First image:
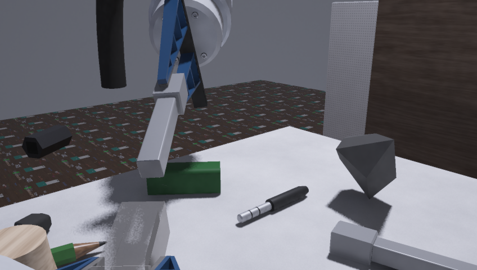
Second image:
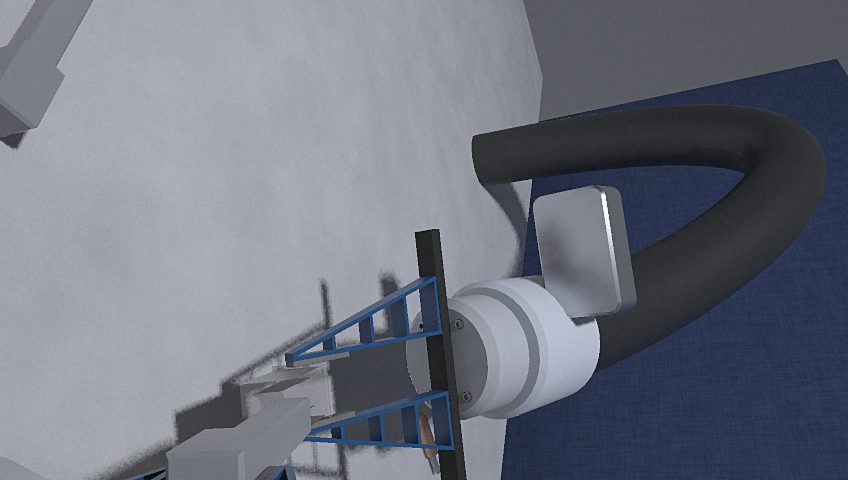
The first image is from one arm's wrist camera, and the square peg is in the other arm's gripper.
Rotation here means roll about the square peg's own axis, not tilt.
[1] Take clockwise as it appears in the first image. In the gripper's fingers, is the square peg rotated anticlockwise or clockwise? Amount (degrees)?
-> 4° clockwise
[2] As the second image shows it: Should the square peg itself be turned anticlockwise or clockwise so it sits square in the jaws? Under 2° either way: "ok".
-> Clockwise
